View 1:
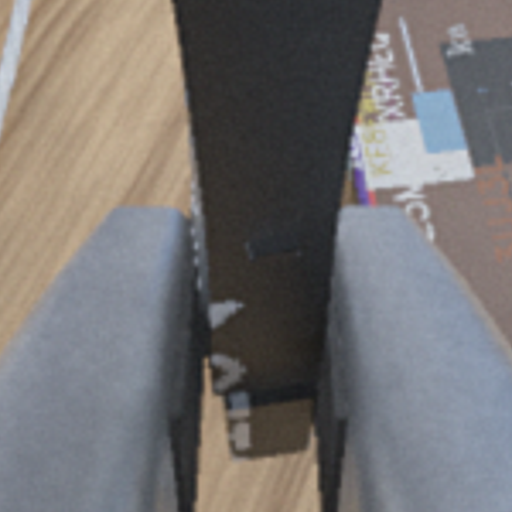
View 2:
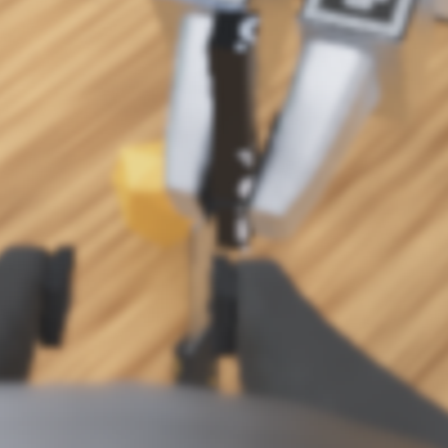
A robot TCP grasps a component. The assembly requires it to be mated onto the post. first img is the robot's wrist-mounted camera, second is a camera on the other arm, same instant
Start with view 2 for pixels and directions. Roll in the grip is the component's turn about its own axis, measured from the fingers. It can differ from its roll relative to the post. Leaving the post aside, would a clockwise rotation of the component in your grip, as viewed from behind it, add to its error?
No
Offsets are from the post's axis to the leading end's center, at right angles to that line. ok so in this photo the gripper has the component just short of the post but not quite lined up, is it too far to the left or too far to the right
too far to the right
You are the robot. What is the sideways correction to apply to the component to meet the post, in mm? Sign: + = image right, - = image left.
-5.6 mm
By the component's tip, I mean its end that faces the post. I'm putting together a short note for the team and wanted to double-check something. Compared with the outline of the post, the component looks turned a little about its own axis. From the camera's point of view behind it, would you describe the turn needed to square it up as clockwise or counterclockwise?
Clockwise
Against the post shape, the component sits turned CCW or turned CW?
CCW
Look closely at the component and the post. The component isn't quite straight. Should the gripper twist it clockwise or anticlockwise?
clockwise
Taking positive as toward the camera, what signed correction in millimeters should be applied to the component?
-3.3 mm
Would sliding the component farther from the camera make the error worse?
No
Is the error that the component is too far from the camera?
No
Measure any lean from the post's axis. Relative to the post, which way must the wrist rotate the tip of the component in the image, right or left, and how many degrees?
Left, 3 degrees
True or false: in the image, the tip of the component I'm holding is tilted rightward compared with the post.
True
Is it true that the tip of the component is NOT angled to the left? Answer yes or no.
yes
